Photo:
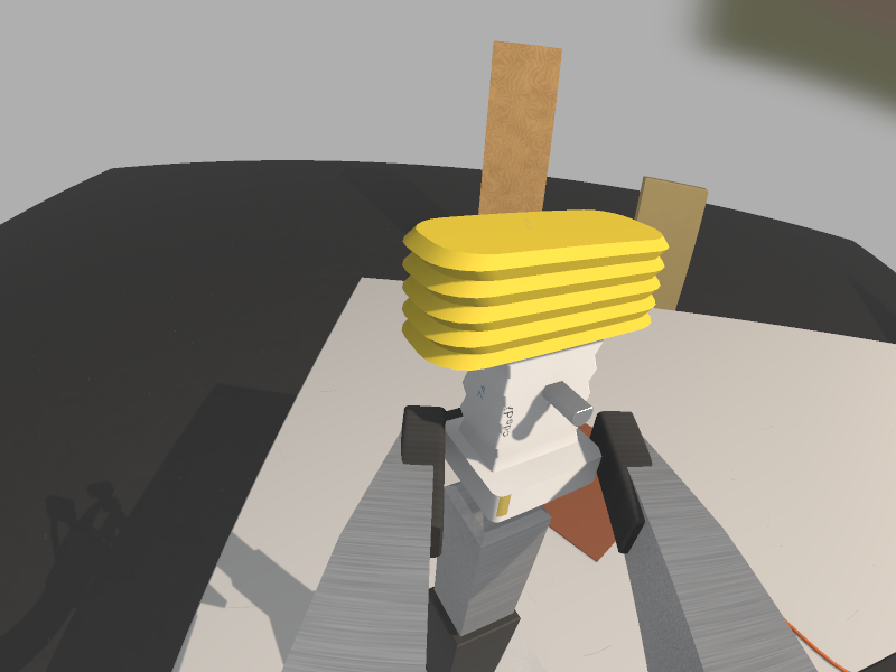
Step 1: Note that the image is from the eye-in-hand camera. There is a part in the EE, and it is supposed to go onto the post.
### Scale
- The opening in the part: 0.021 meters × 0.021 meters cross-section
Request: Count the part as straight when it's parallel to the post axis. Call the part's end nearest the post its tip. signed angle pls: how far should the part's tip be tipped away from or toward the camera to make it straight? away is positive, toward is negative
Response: +3.6°
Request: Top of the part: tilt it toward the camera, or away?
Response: Toward
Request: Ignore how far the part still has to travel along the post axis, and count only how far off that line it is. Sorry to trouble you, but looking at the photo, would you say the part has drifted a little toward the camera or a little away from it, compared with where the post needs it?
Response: away
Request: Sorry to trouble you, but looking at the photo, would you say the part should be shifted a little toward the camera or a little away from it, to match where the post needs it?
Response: toward
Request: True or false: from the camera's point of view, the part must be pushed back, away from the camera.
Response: False
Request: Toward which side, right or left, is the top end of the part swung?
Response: left
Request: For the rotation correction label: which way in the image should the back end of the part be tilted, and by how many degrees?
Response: Right, 1.5°
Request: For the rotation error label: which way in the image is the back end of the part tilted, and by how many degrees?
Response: Left, 1.5°
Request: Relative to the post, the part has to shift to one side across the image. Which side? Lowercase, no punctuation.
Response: left
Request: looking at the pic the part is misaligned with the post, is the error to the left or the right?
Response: to the right
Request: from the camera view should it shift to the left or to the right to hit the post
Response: to the left
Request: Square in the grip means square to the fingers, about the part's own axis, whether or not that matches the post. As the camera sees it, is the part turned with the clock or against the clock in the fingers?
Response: against
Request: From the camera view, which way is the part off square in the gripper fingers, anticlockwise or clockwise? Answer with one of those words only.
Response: anticlockwise
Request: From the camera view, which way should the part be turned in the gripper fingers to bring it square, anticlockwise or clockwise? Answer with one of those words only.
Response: clockwise
